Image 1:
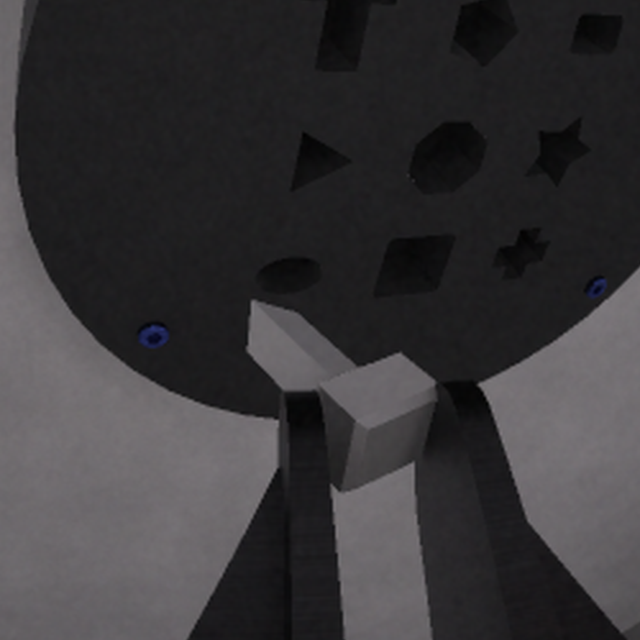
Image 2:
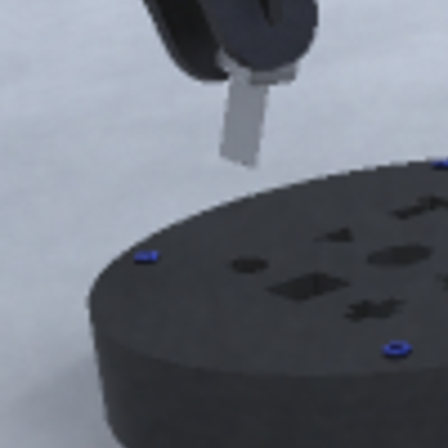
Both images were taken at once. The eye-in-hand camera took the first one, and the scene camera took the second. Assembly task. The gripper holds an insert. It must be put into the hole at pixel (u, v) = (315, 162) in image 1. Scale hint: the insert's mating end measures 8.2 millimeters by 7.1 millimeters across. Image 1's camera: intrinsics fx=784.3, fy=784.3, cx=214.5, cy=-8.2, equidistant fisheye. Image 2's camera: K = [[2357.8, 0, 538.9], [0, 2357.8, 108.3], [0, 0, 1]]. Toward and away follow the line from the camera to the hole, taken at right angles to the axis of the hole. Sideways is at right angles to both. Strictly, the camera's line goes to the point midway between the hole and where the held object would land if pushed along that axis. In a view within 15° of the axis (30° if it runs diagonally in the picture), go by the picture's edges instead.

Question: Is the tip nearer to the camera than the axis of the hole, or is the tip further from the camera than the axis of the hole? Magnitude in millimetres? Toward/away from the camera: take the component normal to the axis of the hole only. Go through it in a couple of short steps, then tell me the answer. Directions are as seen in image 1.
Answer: Image 1: tip at (264, 321), hole at (315, 162)
Image 2: tip at (242, 159), hole at (336, 236)
Let g be the gap along the axis, d the offset away from image 1's camera, and s the offset to the right in image 1
s ≈ -15.0 mm
In image 1 it looks 14.5 mm out along the axis: 0.62 g + 0.78 d + 0.09 s = 14.5
In image 2 it looks 17.3 mm out along the axis: 0.96 g - 0.26 d - 0.14 s = 17.3
Solving: g = 17.6 mm, d = 6.4 mm
Answer: 6.4 mm further

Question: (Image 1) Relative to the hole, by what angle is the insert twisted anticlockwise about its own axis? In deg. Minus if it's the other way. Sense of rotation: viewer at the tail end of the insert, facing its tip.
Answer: 2

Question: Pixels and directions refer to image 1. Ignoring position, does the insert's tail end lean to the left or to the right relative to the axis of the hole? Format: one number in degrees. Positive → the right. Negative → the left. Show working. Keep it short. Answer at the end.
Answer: Tip at (264, 321)
20 mm back along its center line: (360, 412)
If it were straight, that would be at (311, 442)
The difference has a component of 56.8 px to the right
At about 9.29 px/mm, that's 56.8 / 9.29 = 6.1 mm
Its tail end leans asin(6.1 / 20) = 18° that way, so its tip points to the left
Answer: 18
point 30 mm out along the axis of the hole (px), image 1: (399, 304)
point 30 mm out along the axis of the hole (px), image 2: (317, 89)
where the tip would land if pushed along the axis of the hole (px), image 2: (254, 244)
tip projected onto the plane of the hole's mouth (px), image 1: (233, 238)
